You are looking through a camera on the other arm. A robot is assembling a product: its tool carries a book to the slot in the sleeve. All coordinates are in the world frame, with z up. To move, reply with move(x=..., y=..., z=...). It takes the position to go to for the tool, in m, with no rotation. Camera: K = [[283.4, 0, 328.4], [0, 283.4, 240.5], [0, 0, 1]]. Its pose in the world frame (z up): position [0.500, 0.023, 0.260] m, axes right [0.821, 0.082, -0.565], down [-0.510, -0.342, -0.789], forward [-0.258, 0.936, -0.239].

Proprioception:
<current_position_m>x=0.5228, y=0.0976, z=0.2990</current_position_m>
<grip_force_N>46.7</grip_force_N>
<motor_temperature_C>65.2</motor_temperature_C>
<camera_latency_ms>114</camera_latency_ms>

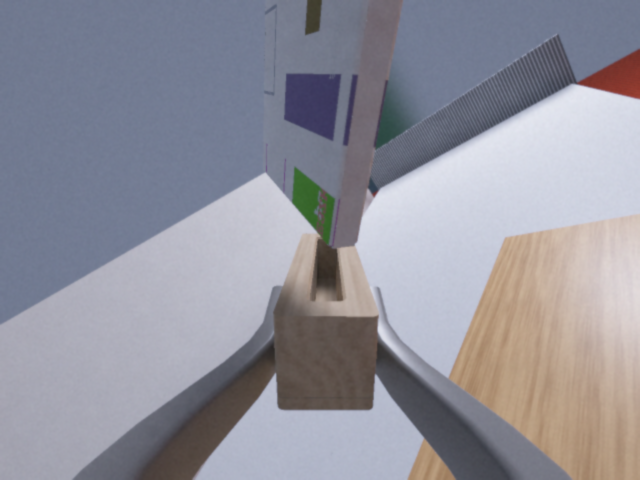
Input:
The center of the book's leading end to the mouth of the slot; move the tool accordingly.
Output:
move(x=0.5172, y=0.1031, z=0.2772)
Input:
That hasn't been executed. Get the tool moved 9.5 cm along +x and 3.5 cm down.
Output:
move(x=0.6178, y=0.0976, z=0.2640)
